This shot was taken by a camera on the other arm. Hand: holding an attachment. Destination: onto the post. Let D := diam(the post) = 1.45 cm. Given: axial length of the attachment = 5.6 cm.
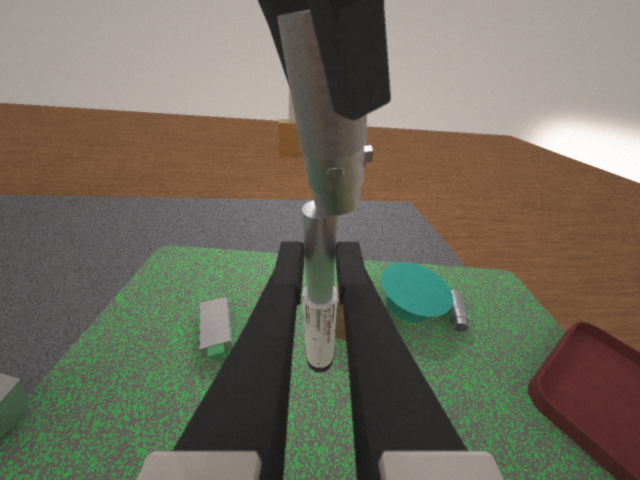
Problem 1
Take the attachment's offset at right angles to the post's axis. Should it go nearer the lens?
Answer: Yes

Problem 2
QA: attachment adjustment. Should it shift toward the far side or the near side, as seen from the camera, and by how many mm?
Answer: Near side, 2 mm

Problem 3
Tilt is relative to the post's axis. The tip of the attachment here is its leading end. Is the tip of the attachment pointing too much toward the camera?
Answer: No

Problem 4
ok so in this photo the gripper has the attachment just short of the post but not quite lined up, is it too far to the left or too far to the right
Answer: too far to the right

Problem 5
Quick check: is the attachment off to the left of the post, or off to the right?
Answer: It's off to the right.

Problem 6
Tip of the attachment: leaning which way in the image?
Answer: Right

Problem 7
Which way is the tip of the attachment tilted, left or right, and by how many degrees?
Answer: Right, 6 degrees
